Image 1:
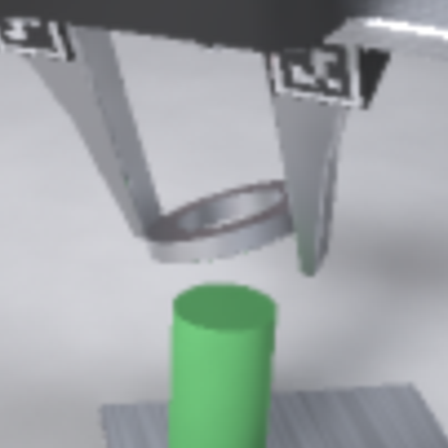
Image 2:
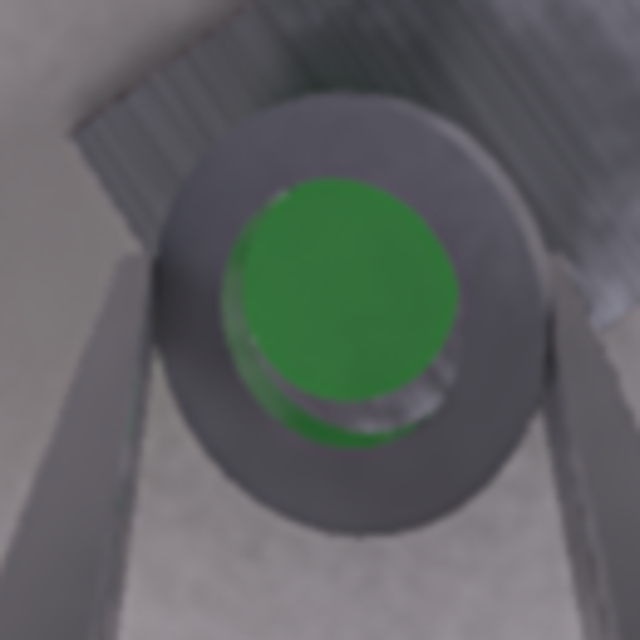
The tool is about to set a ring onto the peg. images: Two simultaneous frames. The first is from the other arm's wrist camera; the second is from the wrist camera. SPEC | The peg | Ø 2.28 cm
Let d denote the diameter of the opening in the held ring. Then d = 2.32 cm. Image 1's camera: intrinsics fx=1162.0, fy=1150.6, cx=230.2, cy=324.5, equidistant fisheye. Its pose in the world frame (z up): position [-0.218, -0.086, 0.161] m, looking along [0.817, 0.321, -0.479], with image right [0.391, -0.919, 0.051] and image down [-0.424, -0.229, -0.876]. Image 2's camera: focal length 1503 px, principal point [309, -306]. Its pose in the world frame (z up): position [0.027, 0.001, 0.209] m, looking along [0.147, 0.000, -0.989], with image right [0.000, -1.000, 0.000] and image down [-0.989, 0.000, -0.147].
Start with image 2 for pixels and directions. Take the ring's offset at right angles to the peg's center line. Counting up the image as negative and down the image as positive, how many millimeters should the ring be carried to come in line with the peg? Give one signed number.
+3 mm
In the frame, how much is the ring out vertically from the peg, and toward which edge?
3 mm, toward the top edge
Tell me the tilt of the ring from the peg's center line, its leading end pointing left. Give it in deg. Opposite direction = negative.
-21
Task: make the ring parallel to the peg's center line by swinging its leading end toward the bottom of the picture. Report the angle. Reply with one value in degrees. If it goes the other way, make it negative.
-1
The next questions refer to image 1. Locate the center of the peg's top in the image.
[225, 306]
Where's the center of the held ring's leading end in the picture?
[235, 230]
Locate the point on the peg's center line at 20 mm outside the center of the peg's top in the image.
[229, 222]
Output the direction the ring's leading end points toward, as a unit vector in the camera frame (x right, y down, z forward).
[0.27, 0.91, 0.32]
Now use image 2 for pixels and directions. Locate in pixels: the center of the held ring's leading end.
[356, 299]
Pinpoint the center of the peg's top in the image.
[349, 286]
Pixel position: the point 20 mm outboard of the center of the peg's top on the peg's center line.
[355, 339]
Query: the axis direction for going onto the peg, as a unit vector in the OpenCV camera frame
[0.00, 0.15, 0.99]
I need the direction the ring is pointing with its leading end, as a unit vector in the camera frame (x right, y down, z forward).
[0.35, 0.15, 0.92]
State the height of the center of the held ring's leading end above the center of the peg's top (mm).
17
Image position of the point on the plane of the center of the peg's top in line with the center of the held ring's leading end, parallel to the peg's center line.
[351, 258]
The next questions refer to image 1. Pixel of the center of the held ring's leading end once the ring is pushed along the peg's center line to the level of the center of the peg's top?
[231, 301]
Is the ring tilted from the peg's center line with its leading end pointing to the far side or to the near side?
Near side
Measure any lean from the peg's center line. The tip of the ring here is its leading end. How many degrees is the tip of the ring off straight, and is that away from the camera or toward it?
9°, toward the camera
